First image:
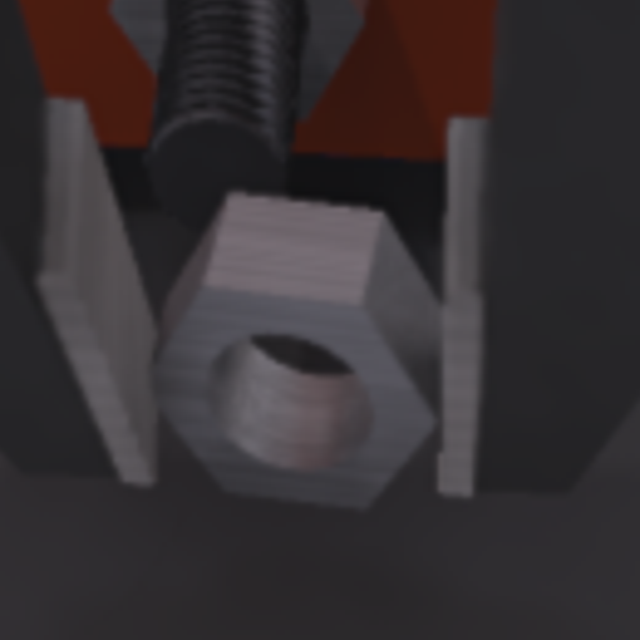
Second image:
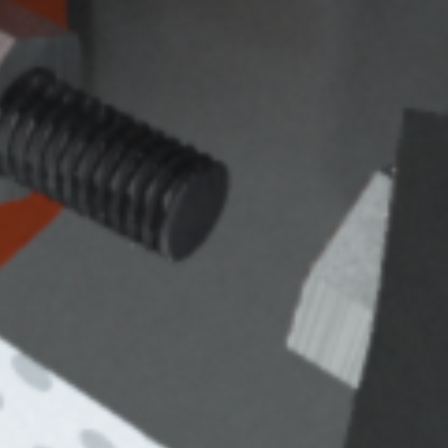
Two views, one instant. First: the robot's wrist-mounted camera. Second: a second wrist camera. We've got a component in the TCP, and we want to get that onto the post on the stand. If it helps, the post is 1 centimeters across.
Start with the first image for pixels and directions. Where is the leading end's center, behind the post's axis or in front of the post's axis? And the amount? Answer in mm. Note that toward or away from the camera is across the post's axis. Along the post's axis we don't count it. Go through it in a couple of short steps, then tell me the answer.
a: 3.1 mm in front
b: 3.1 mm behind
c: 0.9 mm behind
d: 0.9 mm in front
The first image: leading end at [312, 310], post at [217, 179]
The second image: leading end at [348, 246], post at [199, 213]
Let g be the gap along the axis, d the offset away from the first image's camera, and s the offset to the right in the first image
s ≈ 7.0 mm
In the first image it looks 6.3 mm out along the axis: 0.6 g + 0.8 d - 0.03 s = 6.3
In the second image it looks 11.3 mm out along the axis: 0.93 g + 0.28 d - 0.25 s = 11.3
Solving: g = 15.0 mm, d = -3.1 mm
Answer: a
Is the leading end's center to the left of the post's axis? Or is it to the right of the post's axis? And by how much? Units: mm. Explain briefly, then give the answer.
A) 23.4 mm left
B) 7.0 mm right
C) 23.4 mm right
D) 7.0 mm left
Leading end at [312, 310], post at [217, 179]
Gap along the axis ≈ 15.1 mm
Pushed straight on, it lands at [325, 157]
Its miss has a component of 104.9 px to the right
Scale that way ≈ 14.98 px/mm
Offset = 104.9 / 14.98 = 7.0 mm
Answer: B
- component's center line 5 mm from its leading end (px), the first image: [299, 364]
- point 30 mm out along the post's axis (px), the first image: [178, 501]
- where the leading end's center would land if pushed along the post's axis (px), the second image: [187, 164]
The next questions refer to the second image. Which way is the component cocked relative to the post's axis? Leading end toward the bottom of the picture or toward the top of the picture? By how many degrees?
up, 4 degrees
